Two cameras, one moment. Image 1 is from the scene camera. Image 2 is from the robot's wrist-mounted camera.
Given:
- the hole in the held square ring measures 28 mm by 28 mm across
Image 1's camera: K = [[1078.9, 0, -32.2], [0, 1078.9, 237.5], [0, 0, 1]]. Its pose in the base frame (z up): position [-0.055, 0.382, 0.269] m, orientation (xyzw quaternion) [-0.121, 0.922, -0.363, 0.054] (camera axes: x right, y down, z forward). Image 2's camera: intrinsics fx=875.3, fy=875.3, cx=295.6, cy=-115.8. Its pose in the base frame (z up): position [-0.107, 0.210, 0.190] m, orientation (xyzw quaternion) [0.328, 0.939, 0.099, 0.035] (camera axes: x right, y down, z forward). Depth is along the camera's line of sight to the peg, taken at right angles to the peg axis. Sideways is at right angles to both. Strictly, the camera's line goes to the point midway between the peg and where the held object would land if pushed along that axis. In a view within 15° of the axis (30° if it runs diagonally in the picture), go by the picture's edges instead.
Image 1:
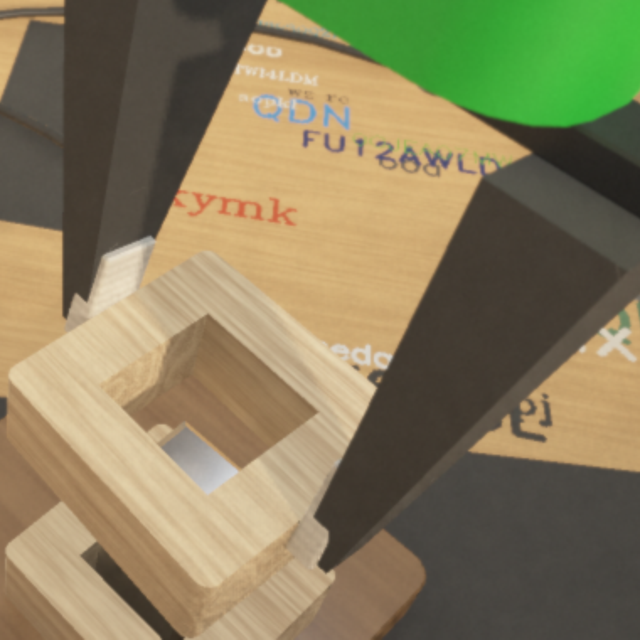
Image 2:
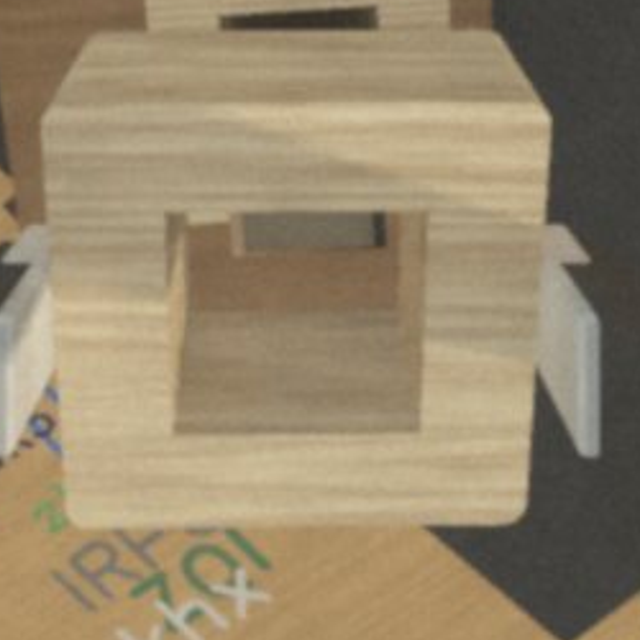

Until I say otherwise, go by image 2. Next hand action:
Roll the held square ring 4 deg counterclockwise, as seen from its rear end. Then push it straight on.
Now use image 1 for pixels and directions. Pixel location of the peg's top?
[190, 482]
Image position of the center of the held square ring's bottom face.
[191, 457]
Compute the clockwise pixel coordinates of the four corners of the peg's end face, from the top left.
[123, 477], [186, 426], [256, 486], [193, 542]
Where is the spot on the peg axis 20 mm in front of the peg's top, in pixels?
[204, 426]
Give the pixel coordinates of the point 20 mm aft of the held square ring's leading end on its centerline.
[207, 399]
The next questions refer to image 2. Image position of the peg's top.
[304, 190]
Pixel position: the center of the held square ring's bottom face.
[294, 218]
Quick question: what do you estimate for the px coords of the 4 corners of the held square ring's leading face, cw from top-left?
[83, 30], [504, 29], [485, 388], [103, 392]
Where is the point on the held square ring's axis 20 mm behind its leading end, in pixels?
[296, 324]
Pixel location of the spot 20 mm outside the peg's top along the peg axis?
[306, 283]
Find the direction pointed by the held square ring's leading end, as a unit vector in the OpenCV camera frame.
[-0.01, -0.21, 0.98]
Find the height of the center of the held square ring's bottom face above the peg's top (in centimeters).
0.72 cm
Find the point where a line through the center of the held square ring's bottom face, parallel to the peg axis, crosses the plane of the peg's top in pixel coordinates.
[294, 188]
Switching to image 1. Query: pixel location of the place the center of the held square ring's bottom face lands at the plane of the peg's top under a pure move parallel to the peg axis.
[185, 476]
